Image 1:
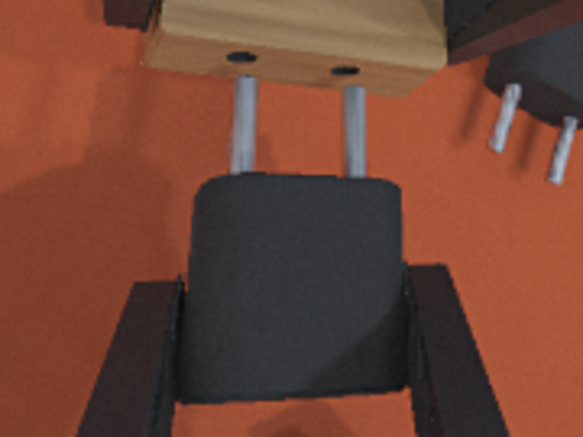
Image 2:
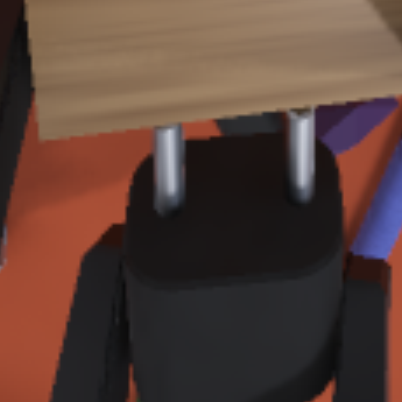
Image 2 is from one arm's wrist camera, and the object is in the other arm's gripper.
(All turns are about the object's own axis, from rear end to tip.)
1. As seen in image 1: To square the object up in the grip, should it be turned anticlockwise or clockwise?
Anticlockwise
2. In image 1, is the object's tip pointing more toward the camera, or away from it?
Away
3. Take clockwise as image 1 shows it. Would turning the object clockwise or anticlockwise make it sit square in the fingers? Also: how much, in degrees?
14° anticlockwise
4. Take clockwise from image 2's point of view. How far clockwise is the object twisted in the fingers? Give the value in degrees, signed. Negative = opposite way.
-14
